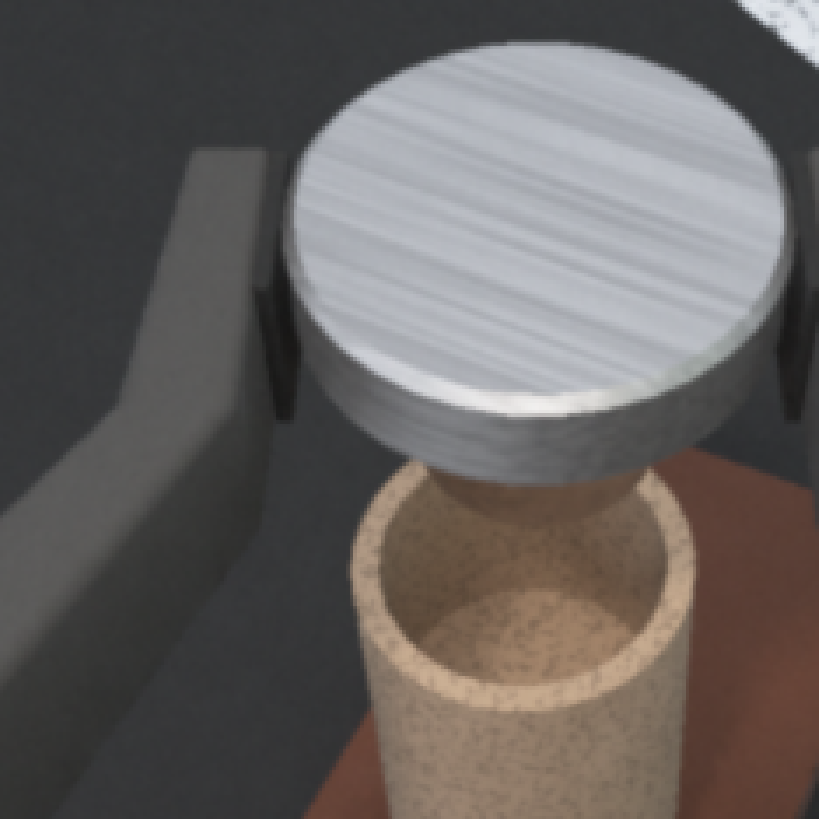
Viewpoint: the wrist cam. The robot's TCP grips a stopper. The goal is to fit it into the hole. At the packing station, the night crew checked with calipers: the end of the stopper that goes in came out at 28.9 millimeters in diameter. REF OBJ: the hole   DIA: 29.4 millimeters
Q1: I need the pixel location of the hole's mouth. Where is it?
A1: [523, 558]
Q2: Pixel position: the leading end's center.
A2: [537, 422]
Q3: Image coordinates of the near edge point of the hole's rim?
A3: [527, 685]
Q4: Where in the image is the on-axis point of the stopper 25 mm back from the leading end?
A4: [539, 232]
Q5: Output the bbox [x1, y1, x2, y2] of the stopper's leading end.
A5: [414, 328, 661, 525]
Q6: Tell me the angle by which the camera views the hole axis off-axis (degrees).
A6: 35°
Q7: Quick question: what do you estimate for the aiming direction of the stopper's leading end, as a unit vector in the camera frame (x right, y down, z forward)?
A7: [-0.01, 0.67, 0.74]
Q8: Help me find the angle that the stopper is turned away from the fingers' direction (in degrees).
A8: 90°
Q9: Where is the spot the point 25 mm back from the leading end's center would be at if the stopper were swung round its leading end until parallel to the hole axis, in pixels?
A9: [531, 225]
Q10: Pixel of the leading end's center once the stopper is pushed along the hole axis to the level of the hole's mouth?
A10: [542, 575]
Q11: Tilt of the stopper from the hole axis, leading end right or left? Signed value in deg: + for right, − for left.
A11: -1
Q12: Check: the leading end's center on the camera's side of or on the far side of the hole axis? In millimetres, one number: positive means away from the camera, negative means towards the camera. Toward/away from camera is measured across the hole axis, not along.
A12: -2.2
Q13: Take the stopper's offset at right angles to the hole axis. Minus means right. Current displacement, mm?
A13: -1.8 mm
